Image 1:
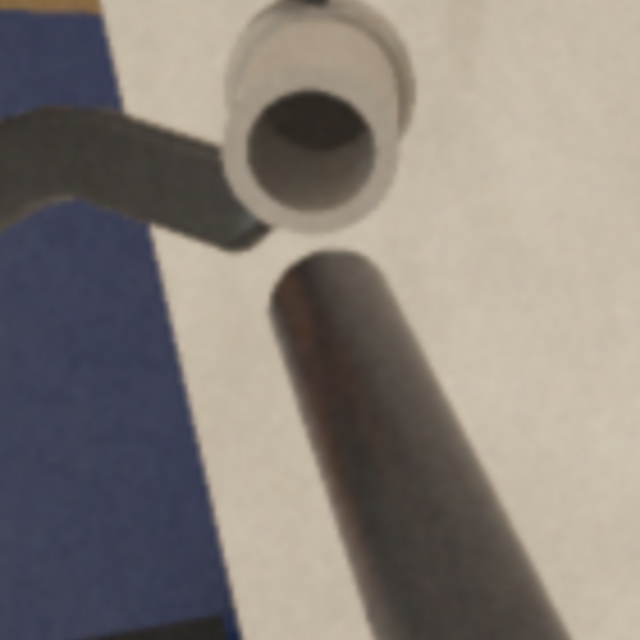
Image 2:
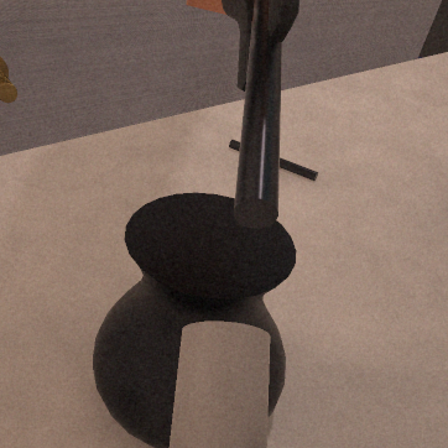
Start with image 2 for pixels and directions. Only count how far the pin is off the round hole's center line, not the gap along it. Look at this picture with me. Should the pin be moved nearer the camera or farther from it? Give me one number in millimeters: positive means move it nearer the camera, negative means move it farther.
+2.7 mm

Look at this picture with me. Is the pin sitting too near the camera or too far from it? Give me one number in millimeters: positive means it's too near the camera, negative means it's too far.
-2.7 mm

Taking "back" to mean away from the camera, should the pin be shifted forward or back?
forward

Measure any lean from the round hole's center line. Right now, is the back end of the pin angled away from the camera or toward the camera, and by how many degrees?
Away from the camera, 11 degrees

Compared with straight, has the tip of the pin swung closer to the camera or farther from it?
closer

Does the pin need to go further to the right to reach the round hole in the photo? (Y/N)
N

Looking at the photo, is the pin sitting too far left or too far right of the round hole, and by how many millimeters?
Too far right, 3.2 mm
